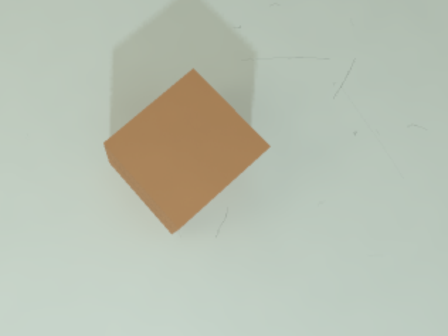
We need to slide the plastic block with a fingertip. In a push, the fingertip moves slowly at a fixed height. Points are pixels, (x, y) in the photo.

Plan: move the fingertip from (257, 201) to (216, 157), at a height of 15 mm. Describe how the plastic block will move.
It slides, and turns counterclockwise by about 30° (seen from above).
